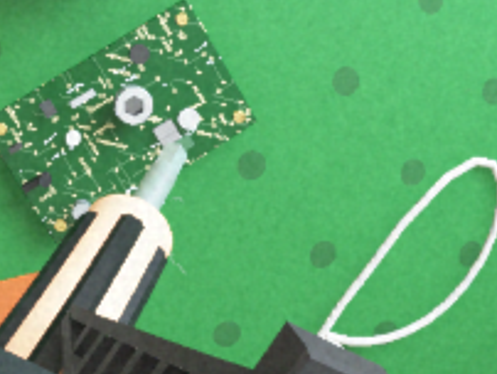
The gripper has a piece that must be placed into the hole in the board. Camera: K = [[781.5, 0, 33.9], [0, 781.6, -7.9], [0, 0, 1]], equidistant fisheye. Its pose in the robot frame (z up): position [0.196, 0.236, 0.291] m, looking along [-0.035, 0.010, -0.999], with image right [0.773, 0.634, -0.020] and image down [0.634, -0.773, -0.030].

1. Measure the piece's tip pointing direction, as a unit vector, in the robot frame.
[0.10, 0.52, -0.85]
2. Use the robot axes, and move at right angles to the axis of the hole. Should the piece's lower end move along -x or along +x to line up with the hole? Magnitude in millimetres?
3 mm -x
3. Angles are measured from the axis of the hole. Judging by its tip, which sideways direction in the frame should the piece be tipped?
Left
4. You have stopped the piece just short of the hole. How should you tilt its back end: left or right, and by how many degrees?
Right, 24°
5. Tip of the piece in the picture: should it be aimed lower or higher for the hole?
lower
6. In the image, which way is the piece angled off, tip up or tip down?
Tip up
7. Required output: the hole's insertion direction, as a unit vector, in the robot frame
[0.00, 0.00, -1.00]
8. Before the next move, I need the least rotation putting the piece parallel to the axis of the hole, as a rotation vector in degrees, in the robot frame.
[-31, 6, 0]
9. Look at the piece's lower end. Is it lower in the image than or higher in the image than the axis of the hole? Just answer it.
Lower
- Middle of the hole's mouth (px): (134, 106)
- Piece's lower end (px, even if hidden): (174, 153)
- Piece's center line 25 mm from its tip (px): (143, 206)
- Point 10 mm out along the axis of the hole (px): (137, 109)
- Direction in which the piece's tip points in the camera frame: [0.43, -0.31, 0.85]
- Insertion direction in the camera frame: [0.02, 0.03, 1.00]
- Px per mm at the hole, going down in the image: 2.8
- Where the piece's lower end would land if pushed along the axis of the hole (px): (138, 114)
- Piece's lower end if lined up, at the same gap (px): (168, 142)
